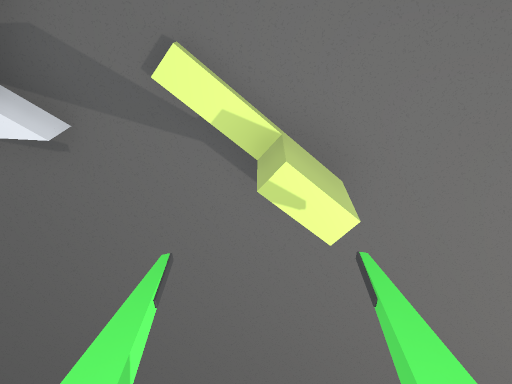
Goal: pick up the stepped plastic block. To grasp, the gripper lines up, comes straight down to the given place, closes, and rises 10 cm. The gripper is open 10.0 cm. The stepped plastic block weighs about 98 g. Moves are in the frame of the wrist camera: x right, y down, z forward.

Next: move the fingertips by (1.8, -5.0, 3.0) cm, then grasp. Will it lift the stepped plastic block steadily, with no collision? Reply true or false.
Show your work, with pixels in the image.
Open fingertips: (213, 168) and (370, 166)
Their height above the table: 3.4 cm
Way in: clear.
The fingers overlap it by 1.9 cm from their tips.
They meet a corner or a slope.
That's too steep for friction to hold.
Answer: false
